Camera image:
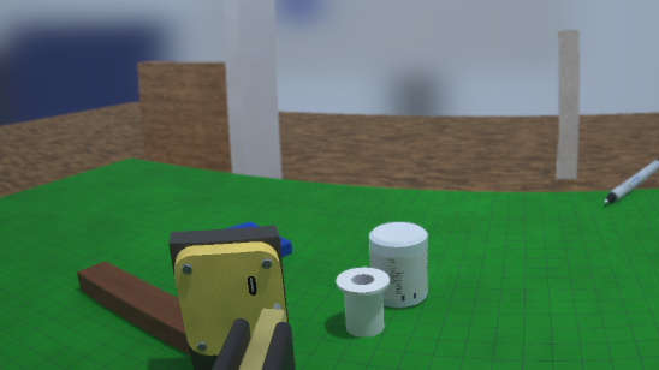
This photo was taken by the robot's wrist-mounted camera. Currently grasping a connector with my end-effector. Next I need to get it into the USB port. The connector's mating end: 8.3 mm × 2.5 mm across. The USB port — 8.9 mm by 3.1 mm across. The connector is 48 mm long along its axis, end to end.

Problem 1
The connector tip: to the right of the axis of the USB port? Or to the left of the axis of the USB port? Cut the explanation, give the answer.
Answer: right

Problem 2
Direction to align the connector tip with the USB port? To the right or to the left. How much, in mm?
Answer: left, 7 mm

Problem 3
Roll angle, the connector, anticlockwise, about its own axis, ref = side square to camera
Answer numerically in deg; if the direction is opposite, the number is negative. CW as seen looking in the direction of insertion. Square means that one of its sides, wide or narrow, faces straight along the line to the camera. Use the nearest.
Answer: 18

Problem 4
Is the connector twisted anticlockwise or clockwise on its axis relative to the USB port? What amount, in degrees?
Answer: clockwise, 1°

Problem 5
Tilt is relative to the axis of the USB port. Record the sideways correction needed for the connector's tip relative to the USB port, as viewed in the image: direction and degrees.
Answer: Left, 17°

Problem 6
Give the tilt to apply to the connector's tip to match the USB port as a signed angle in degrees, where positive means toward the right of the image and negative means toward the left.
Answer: -17°

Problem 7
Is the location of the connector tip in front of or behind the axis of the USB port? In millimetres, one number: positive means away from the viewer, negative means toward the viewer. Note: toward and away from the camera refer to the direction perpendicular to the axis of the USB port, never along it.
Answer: 1

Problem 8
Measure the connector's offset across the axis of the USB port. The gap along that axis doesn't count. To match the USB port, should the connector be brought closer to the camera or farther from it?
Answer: Closer

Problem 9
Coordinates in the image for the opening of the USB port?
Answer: [252, 285]

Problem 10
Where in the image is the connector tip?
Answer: [278, 312]

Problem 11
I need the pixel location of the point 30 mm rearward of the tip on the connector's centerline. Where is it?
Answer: [261, 362]

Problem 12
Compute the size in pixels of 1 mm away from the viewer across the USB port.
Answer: 2.2

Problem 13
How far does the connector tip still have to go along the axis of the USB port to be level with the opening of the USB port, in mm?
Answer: 21 mm

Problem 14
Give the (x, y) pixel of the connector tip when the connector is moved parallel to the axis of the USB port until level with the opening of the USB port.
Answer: [271, 285]

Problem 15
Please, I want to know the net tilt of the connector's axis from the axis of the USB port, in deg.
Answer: 17°
